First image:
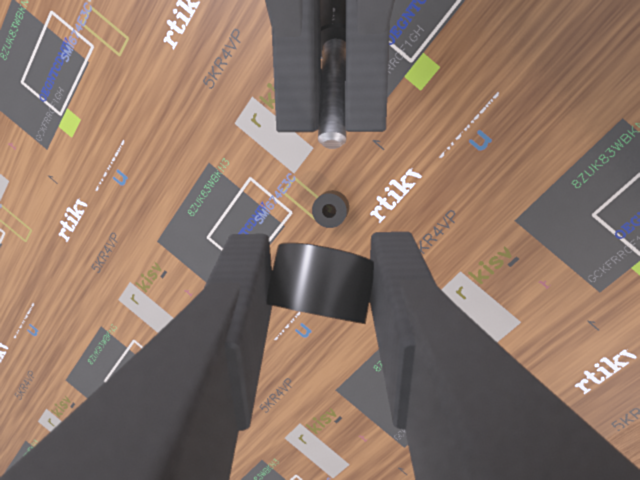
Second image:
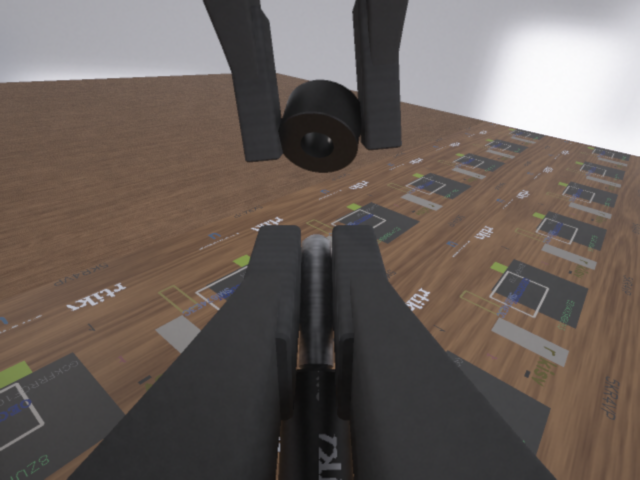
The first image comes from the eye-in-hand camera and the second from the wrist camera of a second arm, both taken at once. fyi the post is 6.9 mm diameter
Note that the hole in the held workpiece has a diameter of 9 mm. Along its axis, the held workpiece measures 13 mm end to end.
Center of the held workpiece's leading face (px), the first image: x=326, y=254
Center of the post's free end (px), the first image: x=331, y=144
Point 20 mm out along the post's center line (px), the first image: x=328, y=222
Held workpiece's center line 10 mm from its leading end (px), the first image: x=317, y=300
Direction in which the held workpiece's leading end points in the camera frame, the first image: [0.19, -0.96, 0.19]
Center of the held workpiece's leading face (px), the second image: x=317, y=145
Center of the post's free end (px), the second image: x=316, y=238
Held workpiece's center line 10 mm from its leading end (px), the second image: x=322, y=120
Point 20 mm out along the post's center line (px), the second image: x=316, y=169
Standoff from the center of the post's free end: 28 mm
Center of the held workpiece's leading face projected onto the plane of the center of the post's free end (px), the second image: x=316, y=237
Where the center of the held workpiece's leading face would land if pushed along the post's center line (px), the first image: x=331, y=143
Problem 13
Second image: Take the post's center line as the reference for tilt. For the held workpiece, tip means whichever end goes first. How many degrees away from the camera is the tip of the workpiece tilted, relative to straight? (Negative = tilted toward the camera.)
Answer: -5°
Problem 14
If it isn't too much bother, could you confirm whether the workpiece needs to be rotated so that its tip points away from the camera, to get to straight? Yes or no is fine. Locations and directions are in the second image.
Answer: Yes
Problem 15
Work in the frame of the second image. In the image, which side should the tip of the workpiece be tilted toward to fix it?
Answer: Right
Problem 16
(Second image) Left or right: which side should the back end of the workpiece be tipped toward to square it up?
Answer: Left
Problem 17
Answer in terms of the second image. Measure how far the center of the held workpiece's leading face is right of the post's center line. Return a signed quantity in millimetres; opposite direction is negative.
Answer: 0
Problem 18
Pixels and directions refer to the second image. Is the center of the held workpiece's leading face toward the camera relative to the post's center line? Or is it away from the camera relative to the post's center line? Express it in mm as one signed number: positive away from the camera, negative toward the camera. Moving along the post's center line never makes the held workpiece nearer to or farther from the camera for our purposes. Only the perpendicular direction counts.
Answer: -1
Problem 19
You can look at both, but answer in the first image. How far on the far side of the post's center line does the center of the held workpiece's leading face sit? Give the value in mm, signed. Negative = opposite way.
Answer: -1
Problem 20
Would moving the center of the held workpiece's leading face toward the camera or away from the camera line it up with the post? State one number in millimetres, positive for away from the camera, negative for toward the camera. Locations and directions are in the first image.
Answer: 1
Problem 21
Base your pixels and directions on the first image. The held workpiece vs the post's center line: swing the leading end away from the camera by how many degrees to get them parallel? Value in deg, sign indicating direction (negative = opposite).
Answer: 6
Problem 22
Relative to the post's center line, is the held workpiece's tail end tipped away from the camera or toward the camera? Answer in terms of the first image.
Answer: Away
